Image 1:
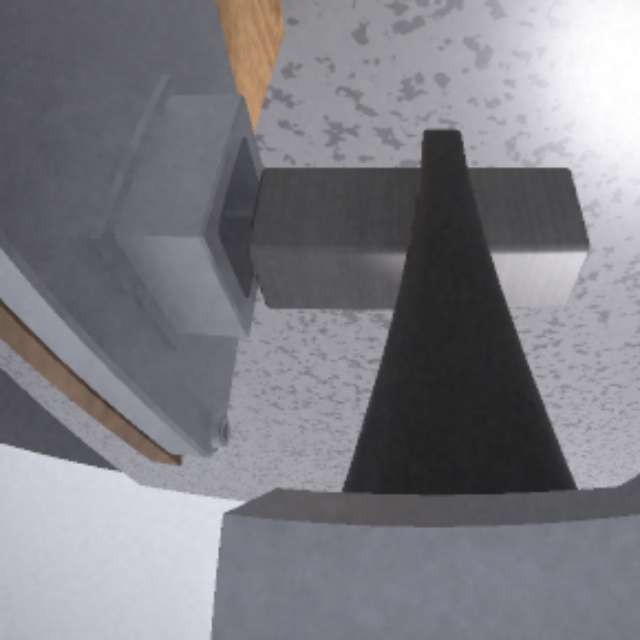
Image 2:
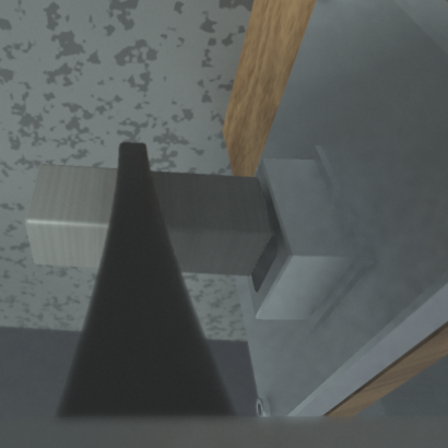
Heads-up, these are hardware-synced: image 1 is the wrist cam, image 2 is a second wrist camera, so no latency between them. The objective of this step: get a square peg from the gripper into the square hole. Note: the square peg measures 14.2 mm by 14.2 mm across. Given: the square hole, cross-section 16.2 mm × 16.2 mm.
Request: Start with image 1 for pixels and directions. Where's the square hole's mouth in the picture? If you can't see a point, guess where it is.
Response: (245, 218)
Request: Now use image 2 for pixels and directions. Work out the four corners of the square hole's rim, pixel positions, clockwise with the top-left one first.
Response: (259, 182), (279, 250), (255, 295), (241, 231)
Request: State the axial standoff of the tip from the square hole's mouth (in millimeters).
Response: 1.7 mm
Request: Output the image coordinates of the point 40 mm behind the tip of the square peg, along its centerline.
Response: (46, 214)
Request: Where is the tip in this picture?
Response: (254, 227)
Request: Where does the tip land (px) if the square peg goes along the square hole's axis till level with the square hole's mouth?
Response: (263, 227)
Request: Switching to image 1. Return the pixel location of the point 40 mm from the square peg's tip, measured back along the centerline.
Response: (556, 237)
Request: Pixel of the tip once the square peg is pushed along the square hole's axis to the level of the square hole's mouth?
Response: (251, 238)
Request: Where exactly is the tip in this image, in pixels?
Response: (263, 239)
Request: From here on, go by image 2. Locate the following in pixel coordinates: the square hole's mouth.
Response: (257, 239)
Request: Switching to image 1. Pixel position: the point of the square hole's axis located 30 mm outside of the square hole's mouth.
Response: (476, 221)
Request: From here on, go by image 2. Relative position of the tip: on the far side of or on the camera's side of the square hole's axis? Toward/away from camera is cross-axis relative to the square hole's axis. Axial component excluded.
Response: Camera's side
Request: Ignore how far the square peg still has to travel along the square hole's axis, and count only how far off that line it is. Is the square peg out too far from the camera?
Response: No
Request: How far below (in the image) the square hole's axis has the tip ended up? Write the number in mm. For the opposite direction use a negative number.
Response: -2.4
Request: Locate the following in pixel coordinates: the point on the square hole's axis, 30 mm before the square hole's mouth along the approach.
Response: (107, 236)
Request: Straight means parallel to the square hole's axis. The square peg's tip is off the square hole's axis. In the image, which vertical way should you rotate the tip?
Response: Up
